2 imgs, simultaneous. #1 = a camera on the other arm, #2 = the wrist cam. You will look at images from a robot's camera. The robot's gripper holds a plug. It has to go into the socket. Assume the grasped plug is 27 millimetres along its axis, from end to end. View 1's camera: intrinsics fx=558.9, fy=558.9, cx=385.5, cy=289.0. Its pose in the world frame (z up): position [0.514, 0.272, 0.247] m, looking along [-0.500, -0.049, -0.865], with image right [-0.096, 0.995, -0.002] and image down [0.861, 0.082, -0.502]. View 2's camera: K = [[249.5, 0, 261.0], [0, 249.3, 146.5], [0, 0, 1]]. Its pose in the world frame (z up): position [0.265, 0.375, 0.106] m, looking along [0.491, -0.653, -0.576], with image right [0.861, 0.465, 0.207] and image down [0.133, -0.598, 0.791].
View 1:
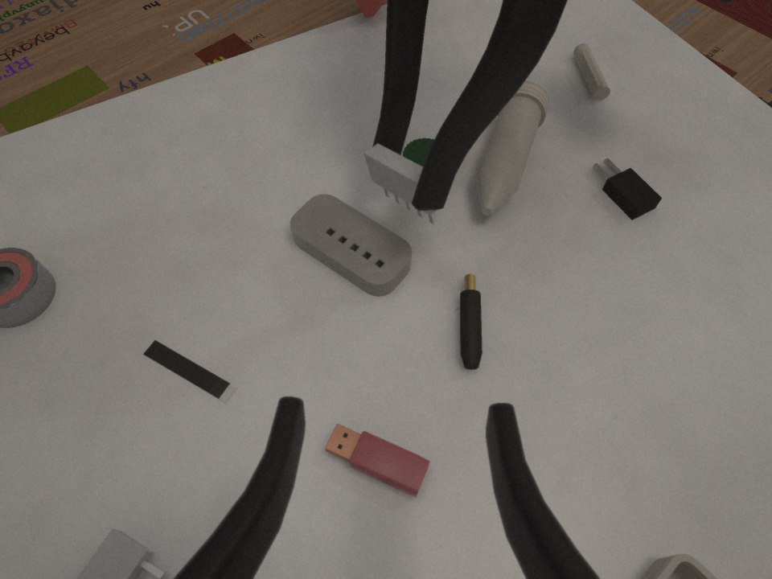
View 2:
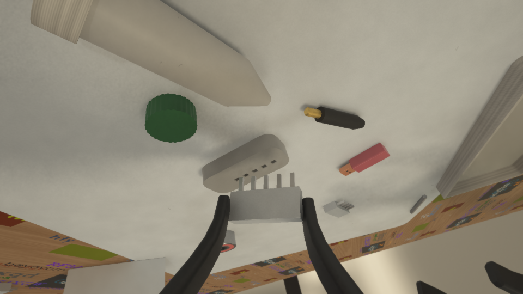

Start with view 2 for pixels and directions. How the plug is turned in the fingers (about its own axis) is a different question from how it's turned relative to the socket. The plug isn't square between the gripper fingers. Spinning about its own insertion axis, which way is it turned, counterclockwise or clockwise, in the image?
counterclockwise
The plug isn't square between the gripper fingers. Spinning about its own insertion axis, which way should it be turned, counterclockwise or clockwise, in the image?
clockwise
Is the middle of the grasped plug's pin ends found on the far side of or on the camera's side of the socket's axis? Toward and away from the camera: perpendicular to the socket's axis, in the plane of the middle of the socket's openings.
camera's side
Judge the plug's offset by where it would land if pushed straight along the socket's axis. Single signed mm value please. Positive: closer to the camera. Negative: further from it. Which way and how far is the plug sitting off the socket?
28
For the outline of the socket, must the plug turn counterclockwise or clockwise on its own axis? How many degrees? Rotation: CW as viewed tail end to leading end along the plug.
counterclockwise, 11°
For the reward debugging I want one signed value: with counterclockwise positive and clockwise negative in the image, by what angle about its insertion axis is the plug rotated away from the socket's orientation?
-11°
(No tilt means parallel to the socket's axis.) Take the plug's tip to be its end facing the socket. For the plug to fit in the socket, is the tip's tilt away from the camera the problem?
No
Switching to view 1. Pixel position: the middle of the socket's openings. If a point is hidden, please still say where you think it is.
(354, 247)
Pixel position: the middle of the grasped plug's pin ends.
(410, 208)
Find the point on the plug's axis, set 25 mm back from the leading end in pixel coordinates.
(400, 167)
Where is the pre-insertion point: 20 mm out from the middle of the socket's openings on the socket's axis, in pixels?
(352, 223)
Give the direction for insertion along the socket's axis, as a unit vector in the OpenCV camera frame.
[0.00, 0.50, 0.86]
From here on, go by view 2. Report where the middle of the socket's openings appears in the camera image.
(255, 171)
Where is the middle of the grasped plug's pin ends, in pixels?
(266, 175)
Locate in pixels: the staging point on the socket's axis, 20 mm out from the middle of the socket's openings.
(260, 195)
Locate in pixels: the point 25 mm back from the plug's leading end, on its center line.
(265, 217)
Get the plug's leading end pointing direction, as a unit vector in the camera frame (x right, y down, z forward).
[0.03, -0.88, 0.48]
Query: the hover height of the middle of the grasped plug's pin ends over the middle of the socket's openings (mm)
21 mm
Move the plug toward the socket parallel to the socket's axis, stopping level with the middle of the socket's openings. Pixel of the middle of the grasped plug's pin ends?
(259, 147)
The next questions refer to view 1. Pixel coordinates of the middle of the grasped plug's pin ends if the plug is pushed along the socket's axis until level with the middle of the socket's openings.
(409, 234)
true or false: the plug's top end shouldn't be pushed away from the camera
true
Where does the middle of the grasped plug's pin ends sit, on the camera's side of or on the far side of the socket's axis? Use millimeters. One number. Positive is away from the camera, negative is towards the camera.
8
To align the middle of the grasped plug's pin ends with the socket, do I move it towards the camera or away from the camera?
towards
